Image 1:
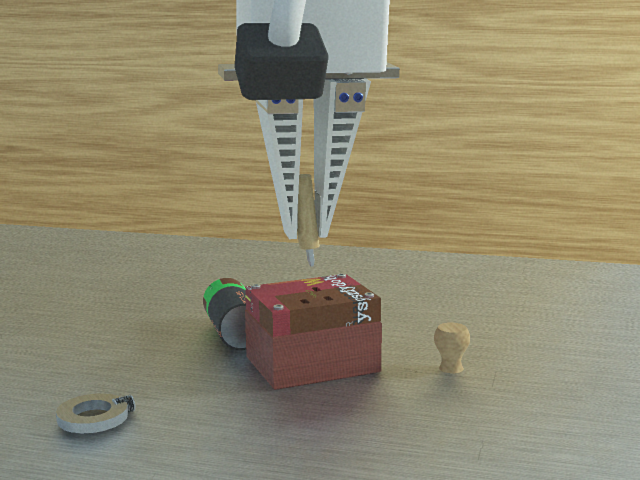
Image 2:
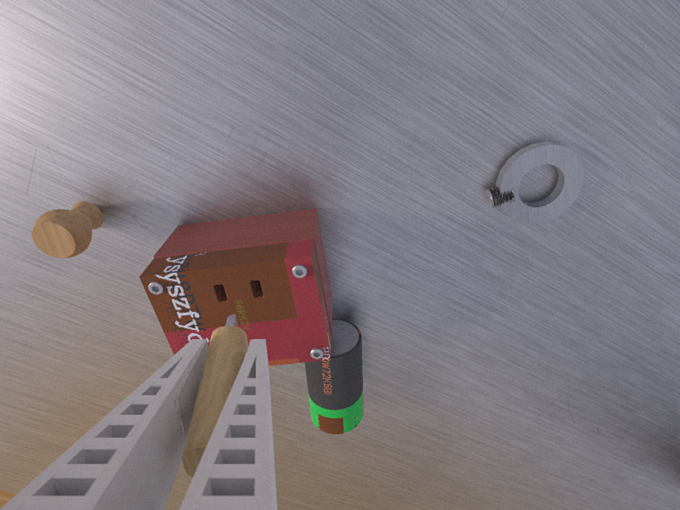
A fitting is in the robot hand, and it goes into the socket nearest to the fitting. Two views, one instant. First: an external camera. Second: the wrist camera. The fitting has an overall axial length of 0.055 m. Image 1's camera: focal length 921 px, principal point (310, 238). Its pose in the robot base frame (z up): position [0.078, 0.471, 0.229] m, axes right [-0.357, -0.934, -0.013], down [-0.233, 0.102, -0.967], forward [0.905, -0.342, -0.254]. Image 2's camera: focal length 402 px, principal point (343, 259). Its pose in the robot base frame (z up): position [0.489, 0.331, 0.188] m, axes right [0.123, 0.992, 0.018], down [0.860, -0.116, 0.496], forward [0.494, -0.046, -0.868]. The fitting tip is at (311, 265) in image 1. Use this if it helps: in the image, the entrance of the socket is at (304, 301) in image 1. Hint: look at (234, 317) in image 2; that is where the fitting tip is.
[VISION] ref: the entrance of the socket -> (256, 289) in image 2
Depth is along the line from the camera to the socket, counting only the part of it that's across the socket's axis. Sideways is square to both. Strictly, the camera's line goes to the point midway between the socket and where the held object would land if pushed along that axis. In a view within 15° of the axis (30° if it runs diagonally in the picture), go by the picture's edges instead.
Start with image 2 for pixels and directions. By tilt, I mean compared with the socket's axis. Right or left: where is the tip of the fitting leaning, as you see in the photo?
left

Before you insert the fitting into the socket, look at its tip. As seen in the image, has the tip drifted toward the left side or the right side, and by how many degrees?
The left side, 6 degrees

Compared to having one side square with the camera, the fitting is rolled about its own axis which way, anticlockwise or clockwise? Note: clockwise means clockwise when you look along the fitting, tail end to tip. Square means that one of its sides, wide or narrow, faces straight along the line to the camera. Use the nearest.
Anticlockwise

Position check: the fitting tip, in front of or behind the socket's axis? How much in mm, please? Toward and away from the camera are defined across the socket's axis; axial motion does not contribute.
1.7 mm in front

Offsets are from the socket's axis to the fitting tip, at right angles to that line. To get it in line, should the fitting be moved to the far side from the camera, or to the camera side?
To the far side from the camera, 1.7 mm.
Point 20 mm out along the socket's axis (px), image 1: (304, 269)
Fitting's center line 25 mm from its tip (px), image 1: (306, 225)
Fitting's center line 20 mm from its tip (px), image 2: (227, 358)
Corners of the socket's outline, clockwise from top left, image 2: (249, 281), (259, 280), (263, 297), (254, 298)
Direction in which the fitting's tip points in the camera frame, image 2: [-0.11, -0.53, 0.84]
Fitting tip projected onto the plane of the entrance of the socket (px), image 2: (246, 282)
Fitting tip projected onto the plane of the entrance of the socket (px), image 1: (311, 302)

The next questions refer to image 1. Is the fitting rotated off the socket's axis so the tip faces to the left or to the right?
Right
